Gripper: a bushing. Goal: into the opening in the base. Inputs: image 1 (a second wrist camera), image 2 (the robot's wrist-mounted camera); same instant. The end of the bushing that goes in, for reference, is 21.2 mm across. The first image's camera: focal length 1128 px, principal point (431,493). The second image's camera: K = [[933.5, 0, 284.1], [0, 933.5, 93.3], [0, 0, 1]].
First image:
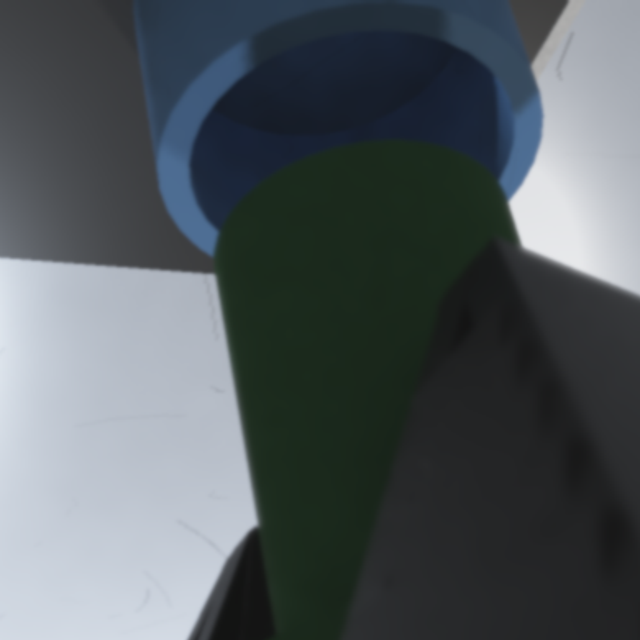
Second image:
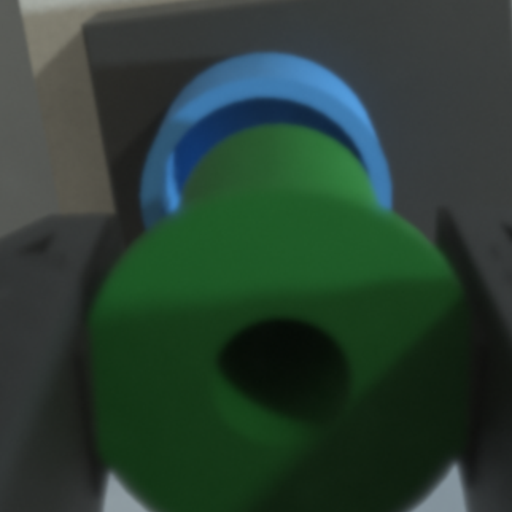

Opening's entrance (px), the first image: (355,163)
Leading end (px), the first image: (364,248)
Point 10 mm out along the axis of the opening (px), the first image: (382,274)
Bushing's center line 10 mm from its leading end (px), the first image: (393,366)
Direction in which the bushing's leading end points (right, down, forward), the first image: [-0.22, -0.88, 0.41]
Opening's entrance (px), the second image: (266,200)
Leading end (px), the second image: (278,221)
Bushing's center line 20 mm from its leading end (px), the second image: (280,305)
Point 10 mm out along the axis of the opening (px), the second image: (265,232)
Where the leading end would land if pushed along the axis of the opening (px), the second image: (277,200)
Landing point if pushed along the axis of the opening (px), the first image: (346,175)

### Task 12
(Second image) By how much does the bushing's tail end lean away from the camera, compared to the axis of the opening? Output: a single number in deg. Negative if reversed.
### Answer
0
